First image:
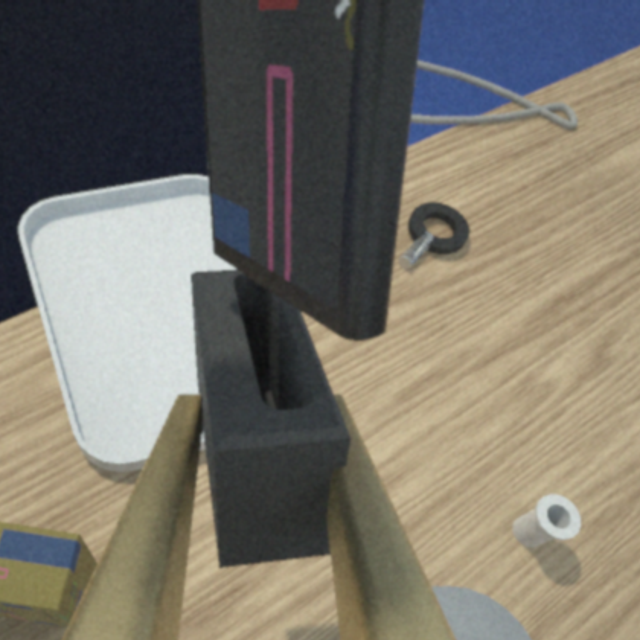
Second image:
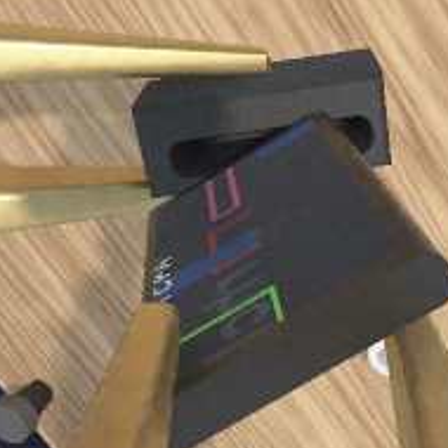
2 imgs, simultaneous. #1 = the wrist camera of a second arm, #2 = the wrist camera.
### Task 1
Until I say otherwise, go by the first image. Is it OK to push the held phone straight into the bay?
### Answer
No. Tilt the held phone's back end 2° right and 6° closer to the camera, pivoting on its tip. Turn it 21° clockwise, as seen from its back end. Move the held phone 4.1 mm left and 8.2 mm farther from the camera. Then push it straight in.
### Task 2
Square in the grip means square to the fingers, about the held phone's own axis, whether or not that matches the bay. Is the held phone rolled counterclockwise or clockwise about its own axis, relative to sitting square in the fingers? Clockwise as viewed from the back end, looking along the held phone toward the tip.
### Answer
Counterclockwise
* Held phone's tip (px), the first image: [287, 285]
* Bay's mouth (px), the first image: [267, 330]
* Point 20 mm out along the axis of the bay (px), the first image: [270, 256]
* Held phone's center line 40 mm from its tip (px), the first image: [289, 78]
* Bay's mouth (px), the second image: [271, 147]
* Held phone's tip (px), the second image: [241, 176]
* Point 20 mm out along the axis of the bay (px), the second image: [271, 166]
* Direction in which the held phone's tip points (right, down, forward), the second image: [-0.14, -0.42, 0.90]
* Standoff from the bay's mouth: 17.3 mm
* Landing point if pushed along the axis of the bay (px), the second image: [244, 159]
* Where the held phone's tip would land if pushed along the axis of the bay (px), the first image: [283, 350]
